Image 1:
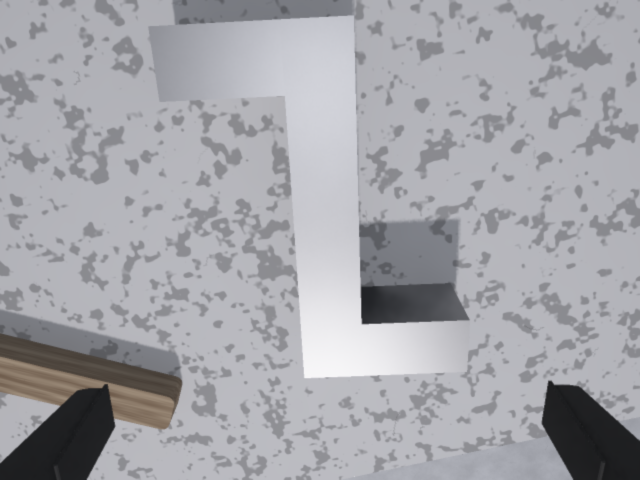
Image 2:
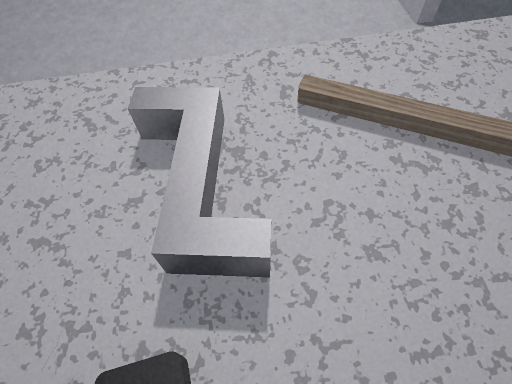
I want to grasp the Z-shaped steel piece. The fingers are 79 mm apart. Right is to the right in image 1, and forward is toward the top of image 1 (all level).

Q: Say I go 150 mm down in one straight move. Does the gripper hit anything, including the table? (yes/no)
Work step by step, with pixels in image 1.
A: Path of the gripper's tip: [327, 403] to [325, 188]
Height above the table: 142 mm to -8 mm
After 143 mm, a finger hits the table at [418, 182].
Answer: yes
